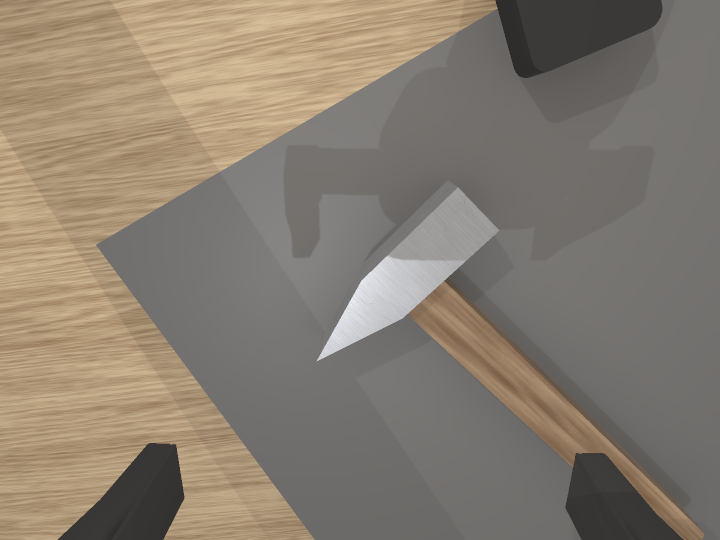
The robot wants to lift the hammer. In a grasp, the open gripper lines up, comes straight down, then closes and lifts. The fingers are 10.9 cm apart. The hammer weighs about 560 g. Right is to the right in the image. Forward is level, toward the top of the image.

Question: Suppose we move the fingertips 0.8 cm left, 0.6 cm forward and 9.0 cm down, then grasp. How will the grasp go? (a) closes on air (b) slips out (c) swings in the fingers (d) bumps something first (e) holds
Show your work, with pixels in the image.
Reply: Open fingertips: [241, 319] and [470, 322]
Their height above the table: 3.1 cm
Way in: clear.
Between the pads: nothing. They close 0.3 cm short of it.
Answer: a

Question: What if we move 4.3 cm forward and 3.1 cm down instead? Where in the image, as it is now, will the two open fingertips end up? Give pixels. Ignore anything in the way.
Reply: [204, 292] and [548, 296]

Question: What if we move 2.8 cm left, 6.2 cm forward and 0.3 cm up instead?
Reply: [24, 265] and [494, 270]

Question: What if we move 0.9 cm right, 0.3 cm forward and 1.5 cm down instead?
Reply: [227, 428] and [578, 436]

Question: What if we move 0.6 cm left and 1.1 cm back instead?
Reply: [166, 502] and [543, 511]

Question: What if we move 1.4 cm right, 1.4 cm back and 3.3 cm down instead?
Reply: [260, 435] and [562, 442]

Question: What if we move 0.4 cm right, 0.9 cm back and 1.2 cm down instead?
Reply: [212, 464] and [560, 472]
